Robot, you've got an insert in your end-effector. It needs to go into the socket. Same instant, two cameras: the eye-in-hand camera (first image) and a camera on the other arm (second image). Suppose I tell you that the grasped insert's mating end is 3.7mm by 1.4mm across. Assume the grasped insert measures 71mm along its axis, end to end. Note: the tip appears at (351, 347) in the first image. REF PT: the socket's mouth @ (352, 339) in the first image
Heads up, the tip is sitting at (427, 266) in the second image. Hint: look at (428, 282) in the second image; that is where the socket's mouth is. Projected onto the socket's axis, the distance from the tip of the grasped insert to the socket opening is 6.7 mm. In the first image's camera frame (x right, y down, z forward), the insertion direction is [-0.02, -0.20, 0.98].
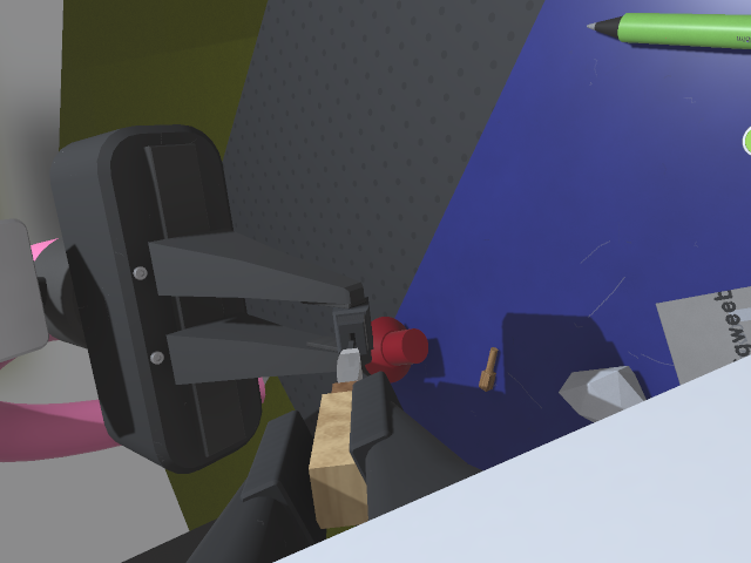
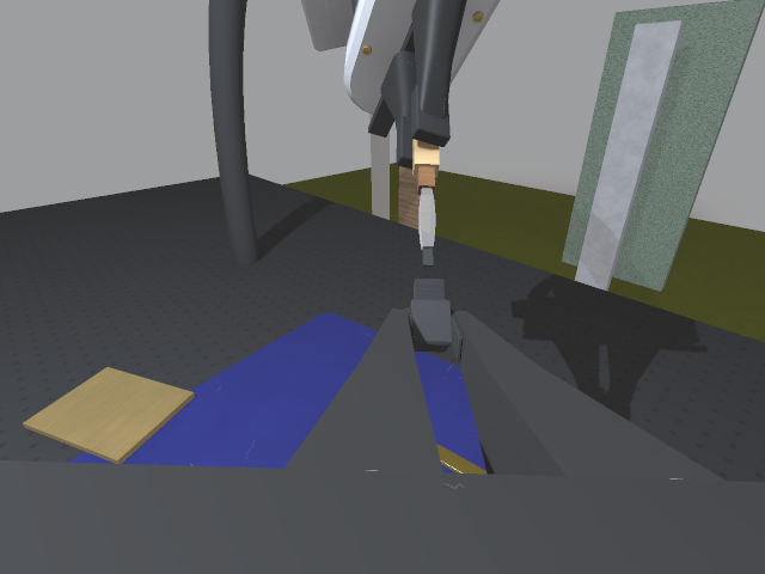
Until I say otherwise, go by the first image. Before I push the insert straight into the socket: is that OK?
Yes. It's lined up and straight, so guide it straight in.

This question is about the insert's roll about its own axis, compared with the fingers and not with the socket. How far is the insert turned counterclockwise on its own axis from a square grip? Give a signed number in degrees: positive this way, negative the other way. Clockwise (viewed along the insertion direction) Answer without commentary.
-19

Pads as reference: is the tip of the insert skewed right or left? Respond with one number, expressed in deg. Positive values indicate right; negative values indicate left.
0

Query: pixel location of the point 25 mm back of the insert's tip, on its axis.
(349, 381)

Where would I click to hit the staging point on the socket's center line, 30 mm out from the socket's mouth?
(349, 378)

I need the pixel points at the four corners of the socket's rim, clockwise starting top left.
(348, 333), (354, 332), (356, 346), (350, 347)

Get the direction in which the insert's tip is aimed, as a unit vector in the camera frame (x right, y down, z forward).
[-0.02, -0.20, 0.98]

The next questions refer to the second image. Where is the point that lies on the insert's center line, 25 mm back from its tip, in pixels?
(426, 208)

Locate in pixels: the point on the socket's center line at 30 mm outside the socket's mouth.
(426, 212)

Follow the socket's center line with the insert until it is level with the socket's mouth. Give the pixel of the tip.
(428, 282)

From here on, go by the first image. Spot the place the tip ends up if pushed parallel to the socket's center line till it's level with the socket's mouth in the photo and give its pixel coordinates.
(352, 339)

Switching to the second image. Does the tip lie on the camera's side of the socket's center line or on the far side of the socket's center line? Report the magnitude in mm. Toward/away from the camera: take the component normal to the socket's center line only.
0 mm
